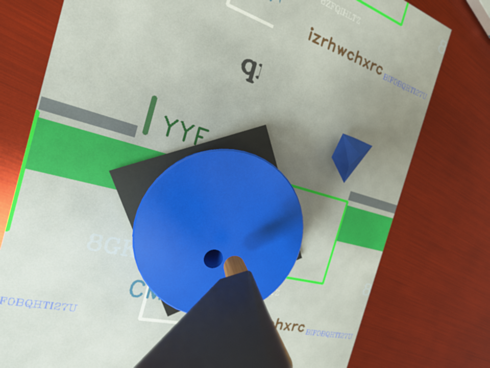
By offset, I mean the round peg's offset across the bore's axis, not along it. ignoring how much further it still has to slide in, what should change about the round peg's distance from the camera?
make it farther

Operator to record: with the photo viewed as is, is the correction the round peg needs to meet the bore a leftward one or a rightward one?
Leftward
